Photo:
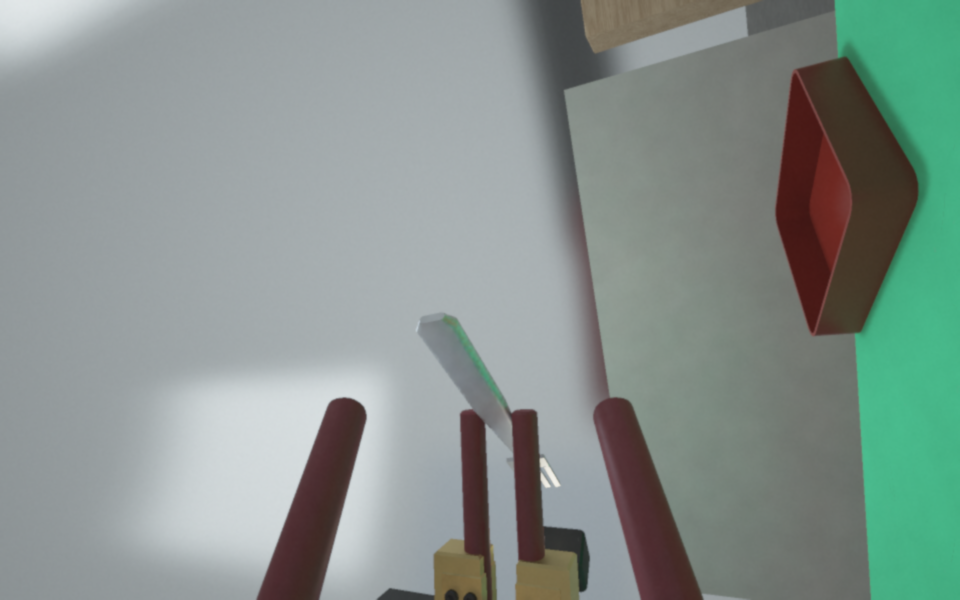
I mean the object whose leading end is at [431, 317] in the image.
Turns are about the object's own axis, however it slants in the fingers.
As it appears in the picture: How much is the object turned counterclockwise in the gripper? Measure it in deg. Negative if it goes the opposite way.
8.5
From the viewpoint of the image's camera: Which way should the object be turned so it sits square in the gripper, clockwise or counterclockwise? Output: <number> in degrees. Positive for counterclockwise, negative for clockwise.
-8.5
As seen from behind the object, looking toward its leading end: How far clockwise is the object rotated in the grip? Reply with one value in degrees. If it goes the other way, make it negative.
8.5
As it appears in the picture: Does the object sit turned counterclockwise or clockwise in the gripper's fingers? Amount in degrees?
counterclockwise, 8.5 deg
